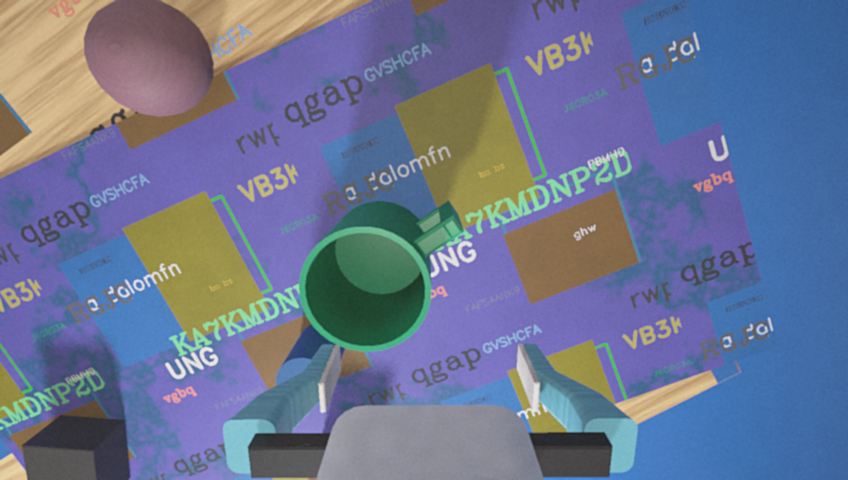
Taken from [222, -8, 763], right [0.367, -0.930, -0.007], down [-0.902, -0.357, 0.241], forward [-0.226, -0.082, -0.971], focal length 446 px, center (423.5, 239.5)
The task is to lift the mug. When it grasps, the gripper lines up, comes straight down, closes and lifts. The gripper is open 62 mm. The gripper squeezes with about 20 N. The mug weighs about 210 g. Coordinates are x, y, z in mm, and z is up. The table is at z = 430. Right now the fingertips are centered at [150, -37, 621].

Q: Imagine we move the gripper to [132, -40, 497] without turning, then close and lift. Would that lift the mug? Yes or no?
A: Yes

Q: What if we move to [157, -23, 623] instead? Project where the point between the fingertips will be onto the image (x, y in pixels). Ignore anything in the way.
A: [398, 328]

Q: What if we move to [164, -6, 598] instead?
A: [367, 270]

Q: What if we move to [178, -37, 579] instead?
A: [452, 253]

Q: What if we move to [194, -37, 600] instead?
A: [472, 229]

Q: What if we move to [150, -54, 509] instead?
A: [454, 273]

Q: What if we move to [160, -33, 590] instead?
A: [428, 294]

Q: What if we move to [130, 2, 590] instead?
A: [325, 328]

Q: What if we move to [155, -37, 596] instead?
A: [434, 314]
